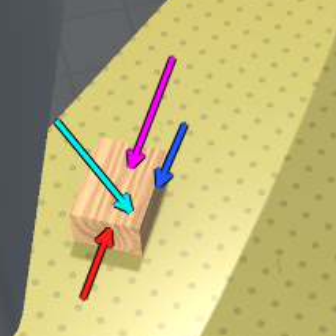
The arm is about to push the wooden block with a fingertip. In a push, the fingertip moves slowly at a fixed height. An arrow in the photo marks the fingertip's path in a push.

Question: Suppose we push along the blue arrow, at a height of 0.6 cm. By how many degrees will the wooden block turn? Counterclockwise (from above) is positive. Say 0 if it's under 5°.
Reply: -24

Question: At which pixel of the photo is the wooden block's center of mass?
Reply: (120, 195)
